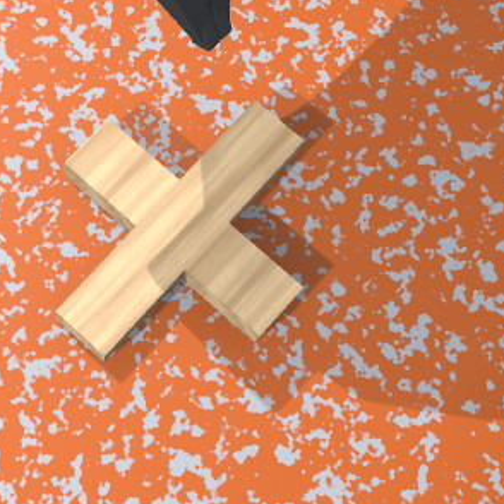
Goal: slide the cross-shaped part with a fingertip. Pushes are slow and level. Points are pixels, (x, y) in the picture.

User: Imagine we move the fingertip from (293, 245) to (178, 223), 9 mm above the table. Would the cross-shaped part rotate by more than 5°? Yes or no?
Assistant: No
